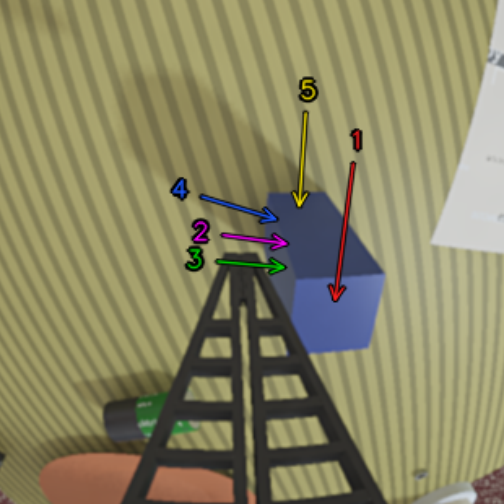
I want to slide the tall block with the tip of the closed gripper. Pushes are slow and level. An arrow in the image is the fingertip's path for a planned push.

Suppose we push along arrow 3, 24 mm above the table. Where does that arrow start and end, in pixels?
From [217, 261] to [283, 267]

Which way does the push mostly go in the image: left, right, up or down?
right

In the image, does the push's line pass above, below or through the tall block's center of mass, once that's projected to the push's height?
Below it

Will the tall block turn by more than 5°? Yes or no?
Yes
